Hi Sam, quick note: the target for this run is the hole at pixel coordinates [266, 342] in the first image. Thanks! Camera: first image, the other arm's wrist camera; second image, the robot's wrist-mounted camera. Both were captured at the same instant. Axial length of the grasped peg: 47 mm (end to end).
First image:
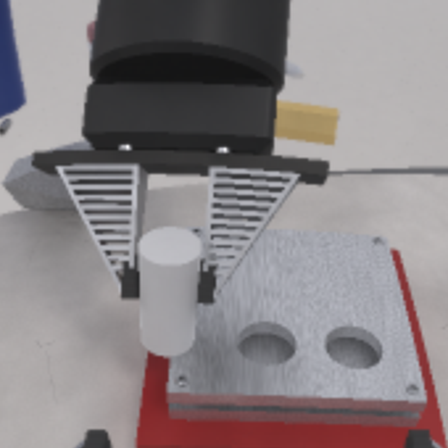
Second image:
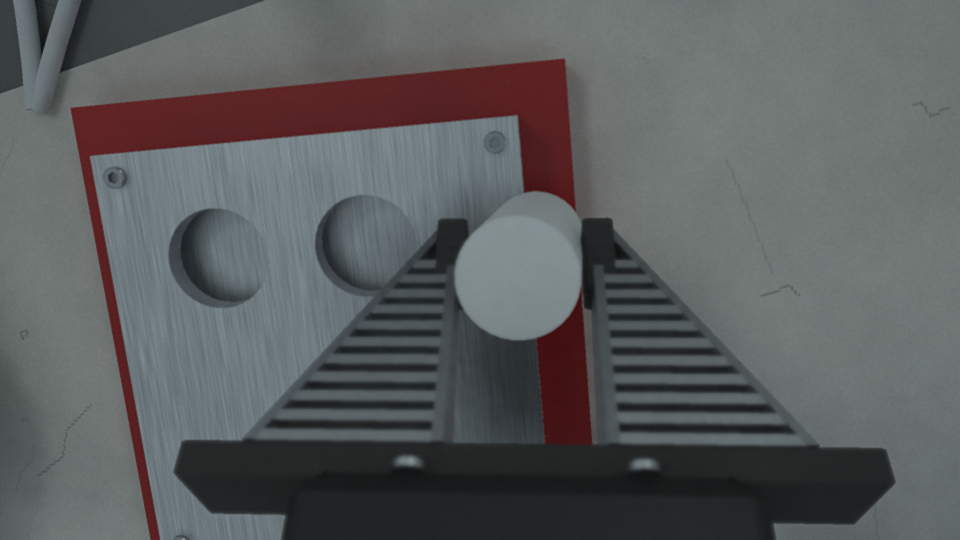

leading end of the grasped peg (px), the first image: (167, 336)
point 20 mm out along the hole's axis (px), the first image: (270, 307)
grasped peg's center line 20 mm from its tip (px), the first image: (168, 300)
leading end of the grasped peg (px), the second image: (536, 239)
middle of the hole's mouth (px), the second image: (365, 246)
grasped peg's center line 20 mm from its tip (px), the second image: (529, 253)
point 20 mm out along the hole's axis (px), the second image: (346, 261)
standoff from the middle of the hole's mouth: 1 mm
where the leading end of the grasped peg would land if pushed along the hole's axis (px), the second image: (535, 238)
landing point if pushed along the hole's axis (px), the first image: (167, 338)
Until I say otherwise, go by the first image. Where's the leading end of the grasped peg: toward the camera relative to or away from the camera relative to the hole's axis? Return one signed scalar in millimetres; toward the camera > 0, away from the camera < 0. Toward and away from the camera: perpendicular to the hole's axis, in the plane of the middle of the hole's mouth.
-3
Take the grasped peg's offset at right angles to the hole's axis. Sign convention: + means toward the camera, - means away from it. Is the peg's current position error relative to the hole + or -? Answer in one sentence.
The error is -.
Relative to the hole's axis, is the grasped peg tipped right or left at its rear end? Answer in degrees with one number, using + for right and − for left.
5
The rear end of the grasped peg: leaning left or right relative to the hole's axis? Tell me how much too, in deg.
5° right
